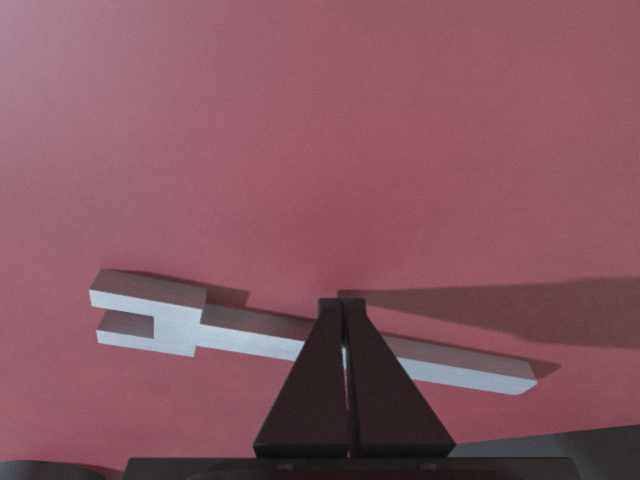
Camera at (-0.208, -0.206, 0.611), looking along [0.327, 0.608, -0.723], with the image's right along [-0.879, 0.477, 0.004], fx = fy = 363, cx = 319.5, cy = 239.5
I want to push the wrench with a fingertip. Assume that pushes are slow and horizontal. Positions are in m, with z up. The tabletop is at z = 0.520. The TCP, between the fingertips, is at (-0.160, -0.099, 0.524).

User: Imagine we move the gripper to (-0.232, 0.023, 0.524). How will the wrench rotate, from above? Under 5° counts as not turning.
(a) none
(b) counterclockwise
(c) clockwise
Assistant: a
